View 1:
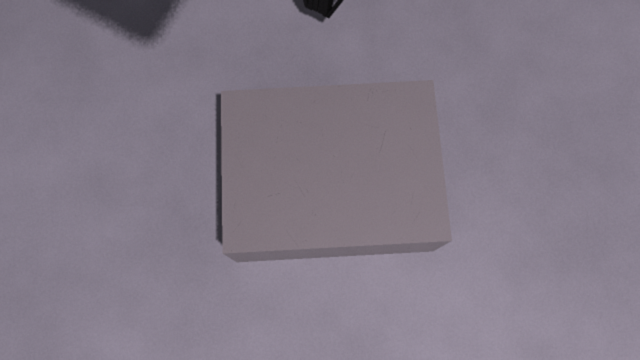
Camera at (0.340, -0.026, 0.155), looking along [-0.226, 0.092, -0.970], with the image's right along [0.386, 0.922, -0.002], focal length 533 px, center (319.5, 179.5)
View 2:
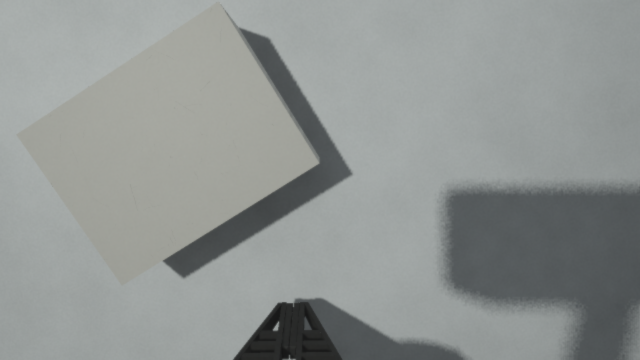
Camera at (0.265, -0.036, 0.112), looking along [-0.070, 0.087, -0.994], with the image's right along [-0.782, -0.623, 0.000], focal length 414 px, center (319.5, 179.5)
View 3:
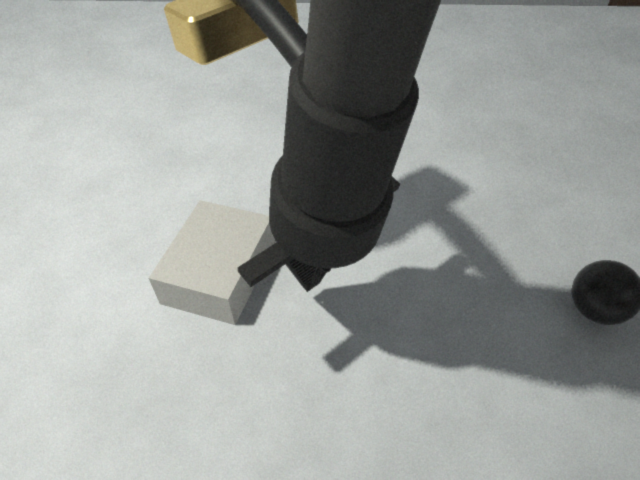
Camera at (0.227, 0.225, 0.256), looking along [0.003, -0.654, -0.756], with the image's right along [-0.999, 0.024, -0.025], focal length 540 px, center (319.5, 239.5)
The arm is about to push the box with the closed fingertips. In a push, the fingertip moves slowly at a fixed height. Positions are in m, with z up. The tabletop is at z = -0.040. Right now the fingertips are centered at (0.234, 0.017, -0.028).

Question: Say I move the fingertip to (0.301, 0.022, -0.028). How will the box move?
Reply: It slides, and turns clockwise by about 30° (seen from above).
